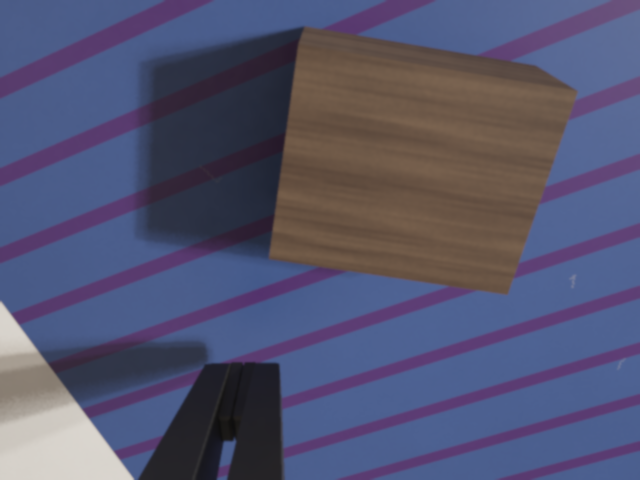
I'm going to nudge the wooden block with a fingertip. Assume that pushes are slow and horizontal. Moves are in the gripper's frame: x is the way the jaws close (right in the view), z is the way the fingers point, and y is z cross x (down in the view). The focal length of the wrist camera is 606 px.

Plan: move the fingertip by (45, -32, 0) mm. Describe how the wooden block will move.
It slides, and turns counterclockwise by about 25° (seen from above).

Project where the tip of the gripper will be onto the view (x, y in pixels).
(490, 218)

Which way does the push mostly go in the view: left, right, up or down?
right

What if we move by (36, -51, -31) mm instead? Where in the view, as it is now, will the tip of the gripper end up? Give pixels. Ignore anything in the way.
(491, 180)
